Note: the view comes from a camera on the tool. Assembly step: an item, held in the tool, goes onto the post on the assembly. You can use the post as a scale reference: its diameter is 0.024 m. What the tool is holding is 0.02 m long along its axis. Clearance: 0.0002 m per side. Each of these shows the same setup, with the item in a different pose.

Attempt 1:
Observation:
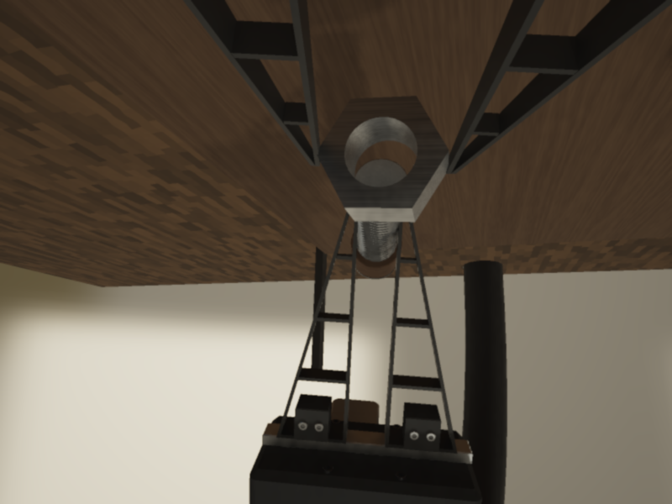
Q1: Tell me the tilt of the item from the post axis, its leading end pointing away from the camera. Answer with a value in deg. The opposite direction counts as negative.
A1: 6
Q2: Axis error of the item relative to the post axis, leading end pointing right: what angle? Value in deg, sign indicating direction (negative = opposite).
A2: 8
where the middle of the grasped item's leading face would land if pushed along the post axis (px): (385, 185)
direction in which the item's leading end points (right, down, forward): [0.21, 0.16, 0.96]

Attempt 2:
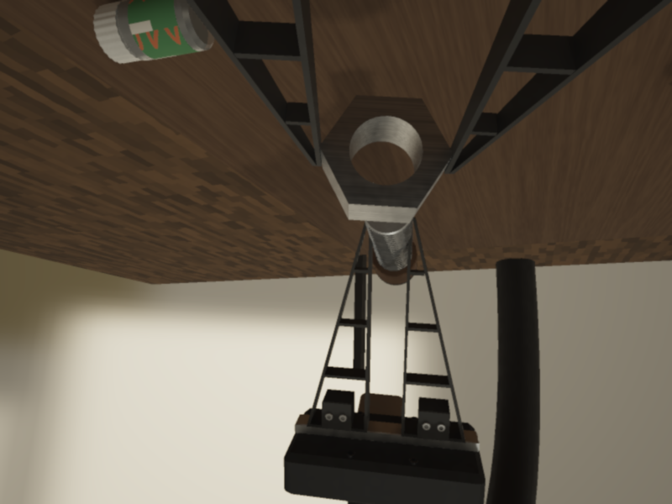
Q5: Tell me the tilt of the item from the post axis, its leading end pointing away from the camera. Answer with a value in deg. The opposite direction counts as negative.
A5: 4
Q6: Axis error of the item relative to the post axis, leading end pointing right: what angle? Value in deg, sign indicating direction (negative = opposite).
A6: -7
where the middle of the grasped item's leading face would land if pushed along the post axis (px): (387, 210)
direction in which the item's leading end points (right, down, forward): [0.03, 0.18, 0.98]

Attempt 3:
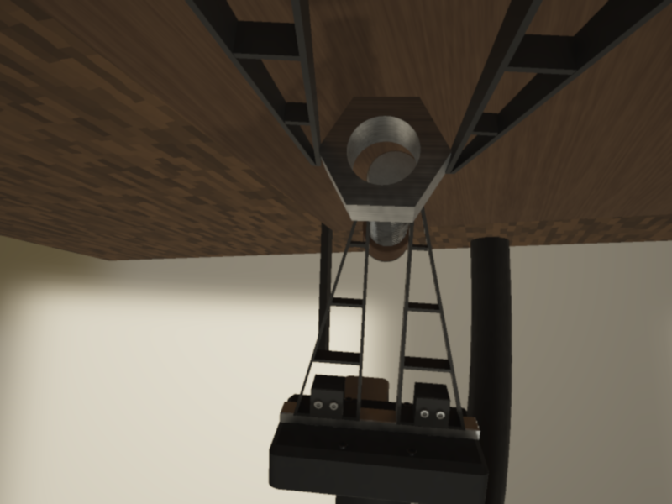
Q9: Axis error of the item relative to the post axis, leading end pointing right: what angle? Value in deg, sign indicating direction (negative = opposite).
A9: 3
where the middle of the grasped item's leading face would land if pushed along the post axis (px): (383, 187)
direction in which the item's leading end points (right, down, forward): [0.13, 0.19, 0.97]

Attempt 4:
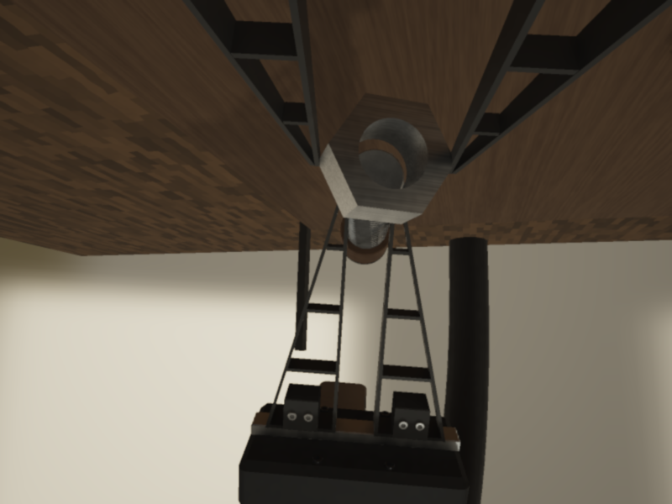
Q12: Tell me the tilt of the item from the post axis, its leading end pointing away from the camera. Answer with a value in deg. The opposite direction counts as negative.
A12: 1
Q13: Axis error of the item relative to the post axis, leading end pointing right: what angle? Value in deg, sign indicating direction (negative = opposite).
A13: -14
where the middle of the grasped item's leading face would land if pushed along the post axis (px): (374, 176)
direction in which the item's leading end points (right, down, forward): [-0.21, 0.11, 0.97]

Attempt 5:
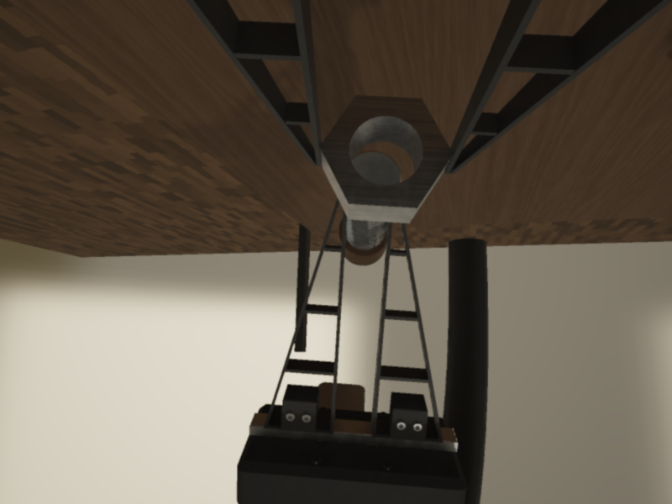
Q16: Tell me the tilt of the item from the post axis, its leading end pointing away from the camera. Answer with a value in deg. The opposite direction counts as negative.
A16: 0
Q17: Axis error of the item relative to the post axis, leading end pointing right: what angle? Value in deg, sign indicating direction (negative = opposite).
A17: 0
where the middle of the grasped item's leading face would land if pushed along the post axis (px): (380, 178)
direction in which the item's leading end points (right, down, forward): [0.03, 0.18, 0.98]

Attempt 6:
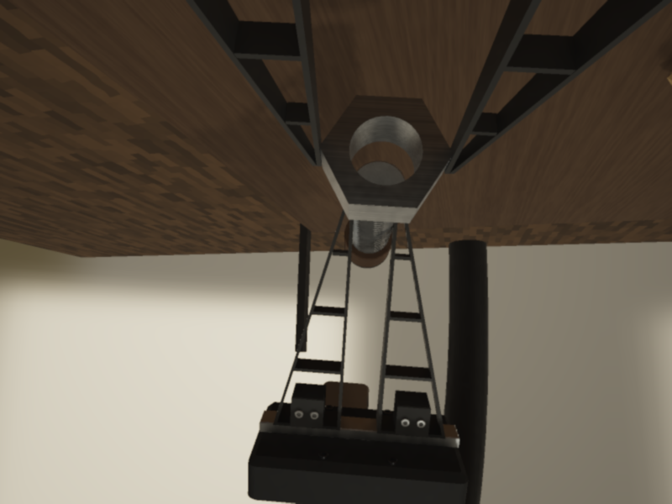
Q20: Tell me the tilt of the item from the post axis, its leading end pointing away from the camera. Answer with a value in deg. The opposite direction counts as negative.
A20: 0
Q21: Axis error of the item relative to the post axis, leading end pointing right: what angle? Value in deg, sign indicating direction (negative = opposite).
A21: 0
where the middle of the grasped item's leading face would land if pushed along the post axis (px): (378, 186)
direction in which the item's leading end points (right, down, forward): [0.03, 0.18, 0.98]

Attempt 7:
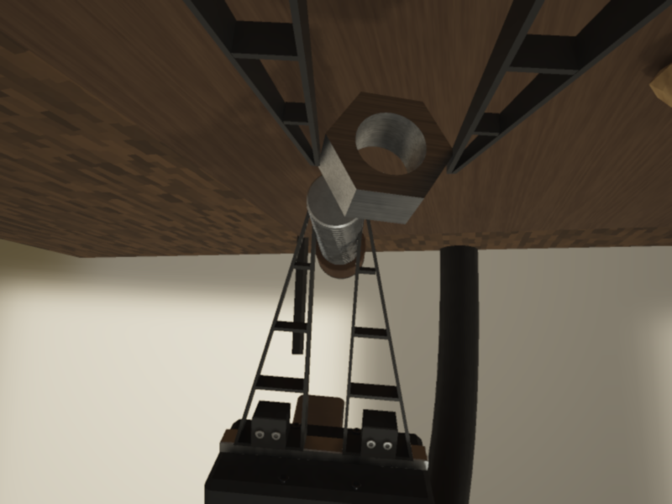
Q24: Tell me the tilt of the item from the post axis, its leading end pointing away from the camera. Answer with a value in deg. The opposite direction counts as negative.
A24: -11
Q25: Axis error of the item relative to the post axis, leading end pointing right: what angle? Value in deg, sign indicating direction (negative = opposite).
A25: -10
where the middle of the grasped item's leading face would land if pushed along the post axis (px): (375, 181)
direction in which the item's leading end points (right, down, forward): [-0.16, 0.36, 0.92]

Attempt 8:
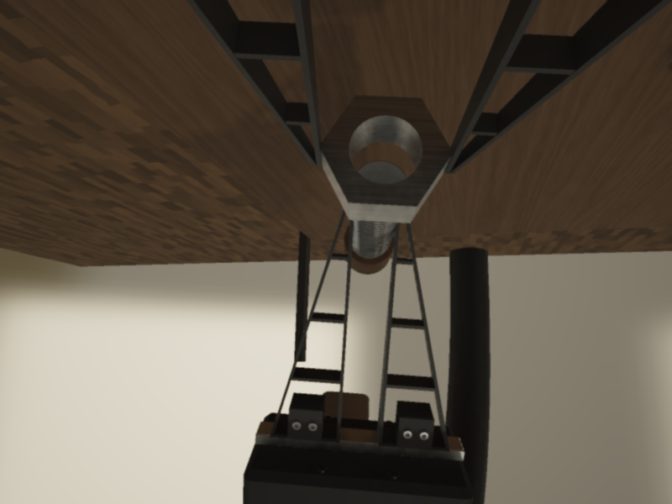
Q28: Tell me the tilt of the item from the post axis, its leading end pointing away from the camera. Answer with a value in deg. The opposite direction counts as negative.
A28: 0
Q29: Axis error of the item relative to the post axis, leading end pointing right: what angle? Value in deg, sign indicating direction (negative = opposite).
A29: 1
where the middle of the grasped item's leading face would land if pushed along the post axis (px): (380, 181)
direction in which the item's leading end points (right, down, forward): [0.04, 0.21, 0.98]
